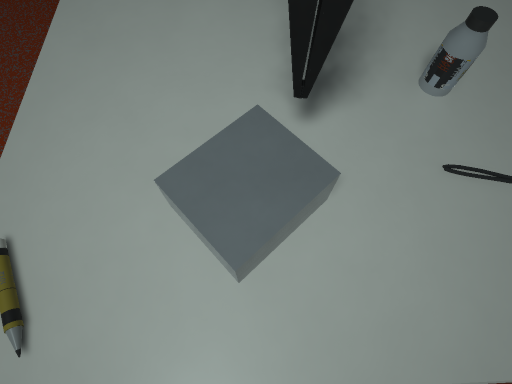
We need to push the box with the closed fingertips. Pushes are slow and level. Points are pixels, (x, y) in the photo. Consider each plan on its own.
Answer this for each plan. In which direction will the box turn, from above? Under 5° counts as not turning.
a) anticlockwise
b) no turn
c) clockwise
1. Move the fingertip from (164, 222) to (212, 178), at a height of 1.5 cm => c
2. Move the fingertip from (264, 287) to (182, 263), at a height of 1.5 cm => c
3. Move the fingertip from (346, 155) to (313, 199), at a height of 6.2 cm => c
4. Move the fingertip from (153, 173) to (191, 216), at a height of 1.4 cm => a
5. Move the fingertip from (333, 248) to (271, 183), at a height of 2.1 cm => a
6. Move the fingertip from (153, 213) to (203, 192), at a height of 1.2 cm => c
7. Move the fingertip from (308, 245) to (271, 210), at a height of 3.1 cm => b
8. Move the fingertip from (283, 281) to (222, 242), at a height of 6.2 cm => c
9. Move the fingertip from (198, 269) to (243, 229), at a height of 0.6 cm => a
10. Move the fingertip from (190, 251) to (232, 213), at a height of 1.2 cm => b
